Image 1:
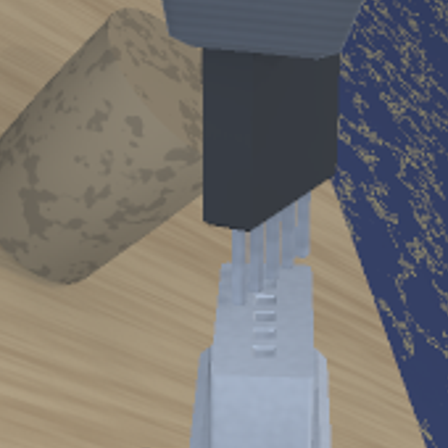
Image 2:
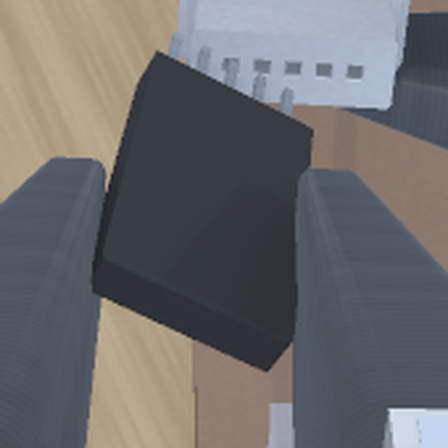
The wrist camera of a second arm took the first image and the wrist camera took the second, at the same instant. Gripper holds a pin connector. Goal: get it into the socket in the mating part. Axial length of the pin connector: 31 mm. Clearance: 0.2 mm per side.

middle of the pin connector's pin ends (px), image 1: x=271, y=278
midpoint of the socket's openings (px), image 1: x=264, y=315
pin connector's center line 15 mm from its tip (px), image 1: x=274, y=70
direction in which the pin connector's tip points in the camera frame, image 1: [-0.01, 0.89, 0.46]
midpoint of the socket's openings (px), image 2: x=292, y=69
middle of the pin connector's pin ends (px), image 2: x=233, y=64
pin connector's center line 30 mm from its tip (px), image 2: x=187, y=310
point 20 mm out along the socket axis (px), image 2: x=293, y=217
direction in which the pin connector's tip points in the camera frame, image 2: [0.12, -0.54, 0.83]
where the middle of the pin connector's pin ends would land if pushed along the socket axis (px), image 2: x=233, y=61
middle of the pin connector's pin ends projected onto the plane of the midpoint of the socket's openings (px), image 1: x=271, y=284

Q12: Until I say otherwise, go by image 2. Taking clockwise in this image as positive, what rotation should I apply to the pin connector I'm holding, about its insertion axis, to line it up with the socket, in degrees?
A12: -25°

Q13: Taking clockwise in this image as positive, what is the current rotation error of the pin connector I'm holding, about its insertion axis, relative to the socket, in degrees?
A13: +25°

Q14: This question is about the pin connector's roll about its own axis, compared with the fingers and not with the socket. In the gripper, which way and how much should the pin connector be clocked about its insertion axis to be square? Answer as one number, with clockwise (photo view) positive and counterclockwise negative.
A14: -25°

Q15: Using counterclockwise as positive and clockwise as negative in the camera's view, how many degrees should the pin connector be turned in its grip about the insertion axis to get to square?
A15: +25°

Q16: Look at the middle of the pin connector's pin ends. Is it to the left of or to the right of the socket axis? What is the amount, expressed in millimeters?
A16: left, 4.9 mm

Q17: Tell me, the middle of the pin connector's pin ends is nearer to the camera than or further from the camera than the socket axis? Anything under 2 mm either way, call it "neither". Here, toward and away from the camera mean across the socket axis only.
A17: neither

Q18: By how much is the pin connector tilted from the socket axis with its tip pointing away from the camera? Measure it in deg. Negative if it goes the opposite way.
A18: -1

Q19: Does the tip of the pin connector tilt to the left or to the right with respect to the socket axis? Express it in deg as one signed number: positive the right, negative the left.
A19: 4

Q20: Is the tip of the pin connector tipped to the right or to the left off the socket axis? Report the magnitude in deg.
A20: right, 4°
